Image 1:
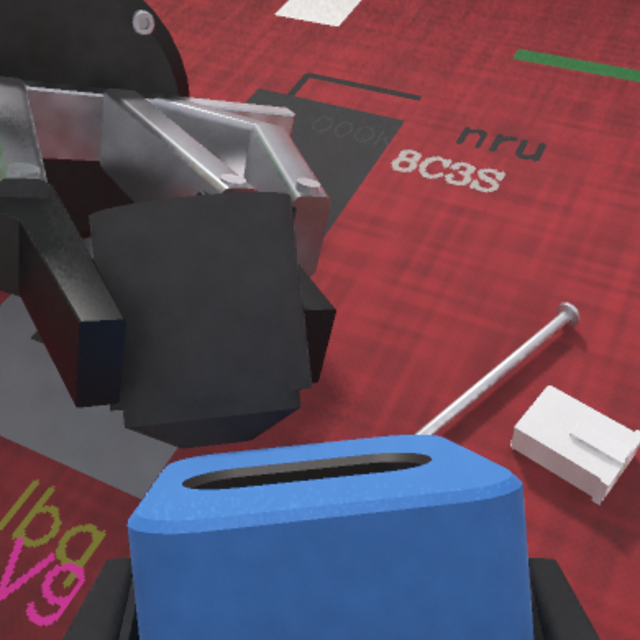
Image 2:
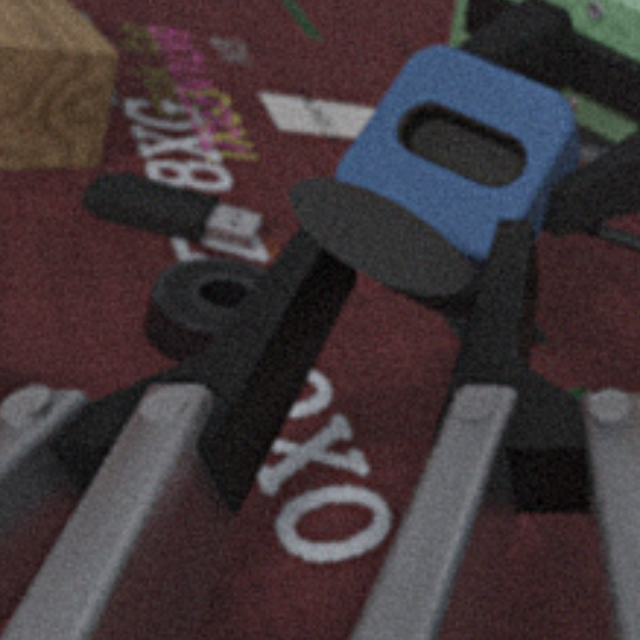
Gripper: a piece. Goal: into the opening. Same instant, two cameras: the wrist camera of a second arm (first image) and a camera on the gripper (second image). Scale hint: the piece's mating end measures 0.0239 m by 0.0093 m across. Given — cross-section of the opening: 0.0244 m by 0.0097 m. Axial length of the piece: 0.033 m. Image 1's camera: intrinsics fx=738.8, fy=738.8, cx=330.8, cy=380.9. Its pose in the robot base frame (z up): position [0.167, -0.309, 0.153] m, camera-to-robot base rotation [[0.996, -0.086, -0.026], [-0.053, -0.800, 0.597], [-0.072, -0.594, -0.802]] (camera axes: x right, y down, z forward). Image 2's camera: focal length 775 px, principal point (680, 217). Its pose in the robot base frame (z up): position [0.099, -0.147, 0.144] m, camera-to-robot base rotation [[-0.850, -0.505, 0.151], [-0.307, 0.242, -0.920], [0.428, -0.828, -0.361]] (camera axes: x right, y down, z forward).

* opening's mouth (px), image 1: (308, 469)
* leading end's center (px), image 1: (216, 444)
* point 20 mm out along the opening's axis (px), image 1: (291, 277)
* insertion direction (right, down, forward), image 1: [0.09, 0.99, 0.06]
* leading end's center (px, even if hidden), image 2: (443, 282)
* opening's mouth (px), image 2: (461, 144)
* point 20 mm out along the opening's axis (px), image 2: (434, 89)
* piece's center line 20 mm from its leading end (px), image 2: (406, 256)
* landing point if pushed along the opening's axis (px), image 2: (443, 283)
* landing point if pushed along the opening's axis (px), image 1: (217, 446)

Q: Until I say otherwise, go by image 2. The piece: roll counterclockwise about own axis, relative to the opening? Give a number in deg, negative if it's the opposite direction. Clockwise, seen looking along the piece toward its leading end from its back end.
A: -4

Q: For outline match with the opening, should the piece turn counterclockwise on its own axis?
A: yes

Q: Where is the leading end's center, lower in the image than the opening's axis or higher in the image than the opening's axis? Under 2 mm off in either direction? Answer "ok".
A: lower

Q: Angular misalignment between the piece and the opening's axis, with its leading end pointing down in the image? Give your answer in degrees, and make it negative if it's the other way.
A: -5

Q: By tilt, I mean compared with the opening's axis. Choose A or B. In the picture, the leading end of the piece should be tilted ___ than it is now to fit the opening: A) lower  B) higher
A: A

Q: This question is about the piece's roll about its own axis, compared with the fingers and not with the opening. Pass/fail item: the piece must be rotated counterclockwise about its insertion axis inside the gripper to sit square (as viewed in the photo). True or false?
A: True

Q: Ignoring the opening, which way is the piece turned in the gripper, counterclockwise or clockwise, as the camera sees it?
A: It's turned clockwise in the gripper.

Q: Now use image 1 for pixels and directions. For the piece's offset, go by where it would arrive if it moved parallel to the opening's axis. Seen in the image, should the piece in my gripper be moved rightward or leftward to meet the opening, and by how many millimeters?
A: Rightward, 10.4 mm

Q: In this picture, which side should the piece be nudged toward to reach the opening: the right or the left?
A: It should be nudged toward the right.
